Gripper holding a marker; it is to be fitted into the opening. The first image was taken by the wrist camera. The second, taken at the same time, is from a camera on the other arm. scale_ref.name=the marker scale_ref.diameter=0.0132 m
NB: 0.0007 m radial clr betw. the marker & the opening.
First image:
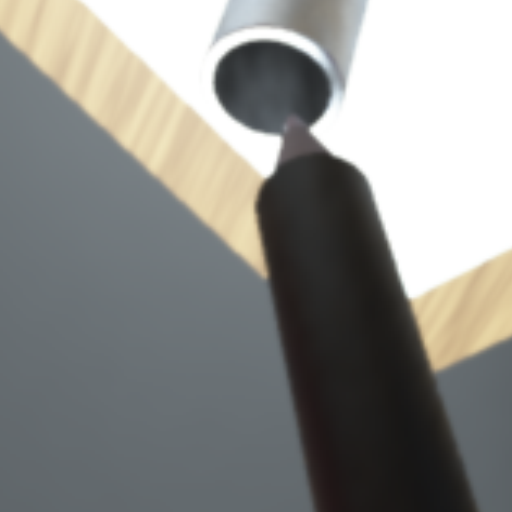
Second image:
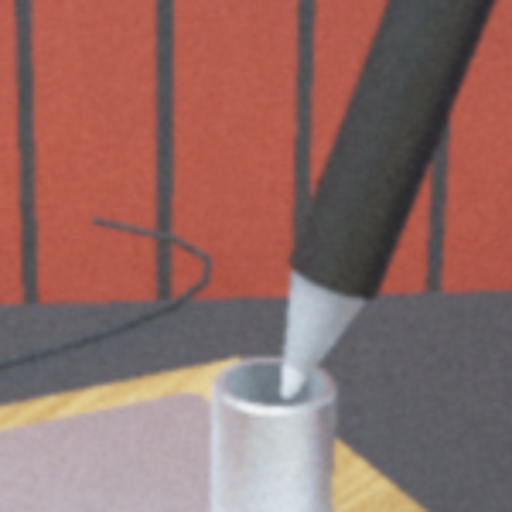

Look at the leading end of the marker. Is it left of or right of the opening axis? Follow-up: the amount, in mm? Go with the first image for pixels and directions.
right, 3.5 mm
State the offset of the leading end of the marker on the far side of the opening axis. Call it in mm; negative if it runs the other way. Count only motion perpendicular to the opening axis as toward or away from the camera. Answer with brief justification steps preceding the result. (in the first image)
The first image: leading end at (292, 119), opening at (271, 88)
The second image: leading end at (286, 395), opening at (274, 383)
Let g be the gap along the axis, d the offset away from the first image's camera, and s the offset to the right in the first image
s ≈ 3.5 mm
In the first image it looks 2.8 mm out along the axis: 0.61 g + 0.8 d - 0.01 s = 2.8
In the second image it looks -1.7 mm out along the axis: 0.9 g - 0.39 d - 0.19 s = -1.7
Solving: g = 0.3 mm, d = 3.3 mm
Answer: 3.3
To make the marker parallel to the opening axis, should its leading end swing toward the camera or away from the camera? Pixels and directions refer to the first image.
toward
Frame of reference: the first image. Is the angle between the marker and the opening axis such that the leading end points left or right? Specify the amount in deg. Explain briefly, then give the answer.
Leading end at (292, 119)
50 mm back along its center line: (362, 386)
If it were straight, that would be at (201, 431)
The difference has a component of 138.7 px right
At about 10.78 px/mm, that's 138.7 / 10.78 = 12.9 mm
Its rear end leans asin(12.9 / 50) = 15° that way, so its leading end points left
Answer: left, 15°
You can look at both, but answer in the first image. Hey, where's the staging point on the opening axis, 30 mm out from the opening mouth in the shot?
(217, 255)
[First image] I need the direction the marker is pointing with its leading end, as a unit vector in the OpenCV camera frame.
[-0.06, -0.49, 0.87]
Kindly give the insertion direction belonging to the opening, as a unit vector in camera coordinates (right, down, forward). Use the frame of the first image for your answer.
[0.23, -0.59, 0.77]
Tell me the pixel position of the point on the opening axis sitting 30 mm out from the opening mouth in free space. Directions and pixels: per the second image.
(278, 186)
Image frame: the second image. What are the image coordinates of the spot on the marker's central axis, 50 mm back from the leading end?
(414, 68)
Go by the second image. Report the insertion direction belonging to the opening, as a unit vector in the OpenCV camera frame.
[0.03, 0.95, 0.31]
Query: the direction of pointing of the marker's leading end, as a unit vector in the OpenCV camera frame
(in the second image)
[-0.29, 0.91, 0.29]
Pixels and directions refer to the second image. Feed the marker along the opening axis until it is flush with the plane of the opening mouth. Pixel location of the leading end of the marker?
(286, 397)
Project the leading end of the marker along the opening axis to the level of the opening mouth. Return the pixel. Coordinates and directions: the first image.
(293, 118)
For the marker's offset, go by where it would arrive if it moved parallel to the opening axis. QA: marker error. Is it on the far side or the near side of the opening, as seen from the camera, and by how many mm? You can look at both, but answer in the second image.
Near side, 4.5 mm
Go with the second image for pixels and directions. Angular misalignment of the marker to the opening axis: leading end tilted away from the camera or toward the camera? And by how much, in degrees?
toward, 4°
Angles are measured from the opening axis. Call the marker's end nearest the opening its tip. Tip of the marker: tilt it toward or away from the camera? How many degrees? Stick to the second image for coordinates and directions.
Away, 4°
